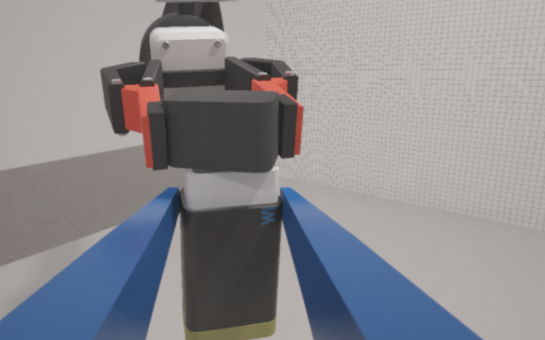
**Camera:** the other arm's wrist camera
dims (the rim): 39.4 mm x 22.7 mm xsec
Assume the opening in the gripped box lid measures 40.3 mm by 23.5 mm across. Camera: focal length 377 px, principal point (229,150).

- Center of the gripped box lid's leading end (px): (224,159)
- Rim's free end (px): (230,163)
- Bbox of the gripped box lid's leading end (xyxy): [163, 147, 279, 174]
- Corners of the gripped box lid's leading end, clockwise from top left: (163,167), (187,147), (279,152), (270,174)
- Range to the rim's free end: 16.5 cm
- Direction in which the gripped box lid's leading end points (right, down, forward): [0.03, 0.95, 0.31]
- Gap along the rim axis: 3.0 mm
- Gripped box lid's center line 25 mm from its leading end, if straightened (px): (224,101)
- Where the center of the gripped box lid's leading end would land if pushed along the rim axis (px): (224,166)

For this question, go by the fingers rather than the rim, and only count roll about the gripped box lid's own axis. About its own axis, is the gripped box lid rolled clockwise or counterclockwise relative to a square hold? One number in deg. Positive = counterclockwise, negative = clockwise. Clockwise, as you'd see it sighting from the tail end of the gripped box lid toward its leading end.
-26

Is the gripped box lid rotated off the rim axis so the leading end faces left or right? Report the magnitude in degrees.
Right, 2°

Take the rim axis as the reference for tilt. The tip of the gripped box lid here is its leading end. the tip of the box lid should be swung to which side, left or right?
left

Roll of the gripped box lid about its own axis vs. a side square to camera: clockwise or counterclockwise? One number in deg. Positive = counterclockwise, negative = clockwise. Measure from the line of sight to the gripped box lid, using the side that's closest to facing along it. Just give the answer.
-16

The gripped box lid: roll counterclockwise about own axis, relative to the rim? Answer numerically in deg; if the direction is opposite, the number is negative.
-26

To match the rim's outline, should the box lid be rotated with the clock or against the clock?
against

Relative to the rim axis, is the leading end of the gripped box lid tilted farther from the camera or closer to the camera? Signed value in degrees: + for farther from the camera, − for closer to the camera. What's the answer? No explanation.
0

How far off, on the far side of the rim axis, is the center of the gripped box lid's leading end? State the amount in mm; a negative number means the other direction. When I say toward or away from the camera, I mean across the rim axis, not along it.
-3.3
